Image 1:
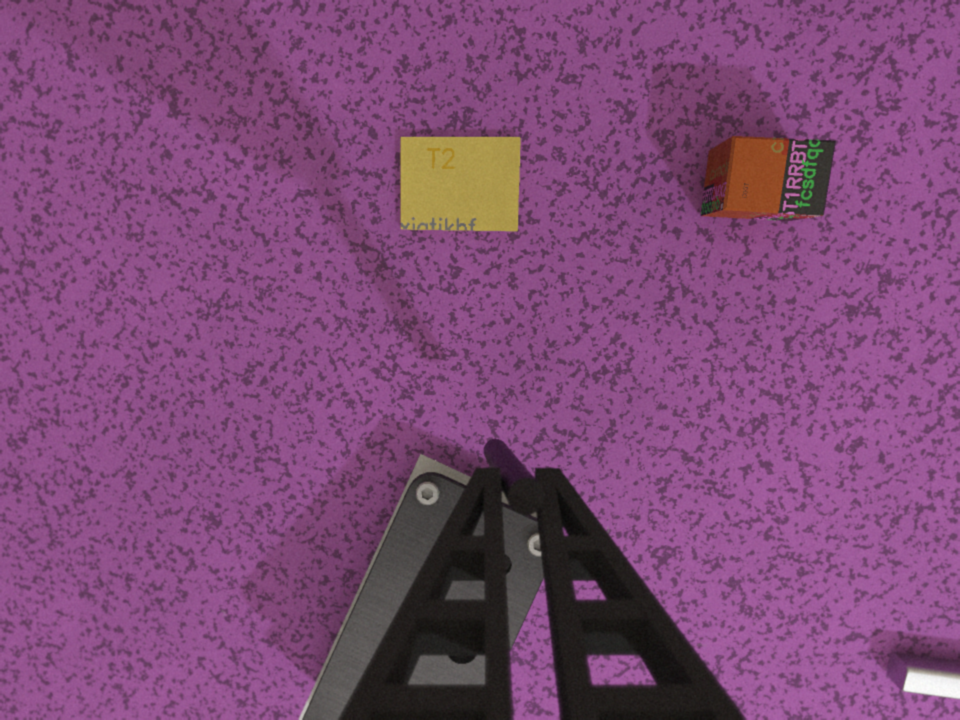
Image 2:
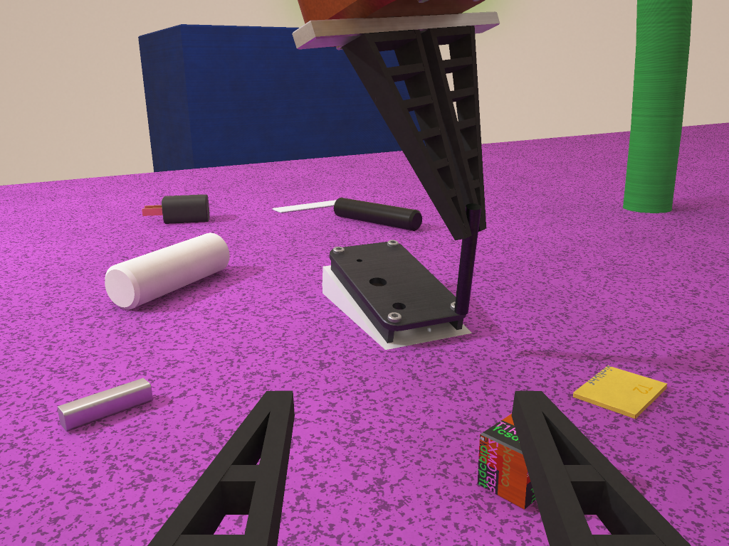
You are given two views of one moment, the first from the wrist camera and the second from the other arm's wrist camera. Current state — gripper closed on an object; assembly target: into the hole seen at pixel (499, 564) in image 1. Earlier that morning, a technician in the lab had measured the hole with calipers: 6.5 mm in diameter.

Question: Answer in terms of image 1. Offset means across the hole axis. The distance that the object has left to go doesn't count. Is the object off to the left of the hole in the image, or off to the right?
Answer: It's off to the left.

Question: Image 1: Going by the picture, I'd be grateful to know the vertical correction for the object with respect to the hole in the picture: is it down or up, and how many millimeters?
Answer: Down, 33.1 mm

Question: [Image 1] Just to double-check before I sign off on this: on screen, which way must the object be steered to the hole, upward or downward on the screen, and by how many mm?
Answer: Downward, 33.1 mm

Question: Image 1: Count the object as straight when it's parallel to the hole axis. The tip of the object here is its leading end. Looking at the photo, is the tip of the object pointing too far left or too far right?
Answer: It's pointing too far left.
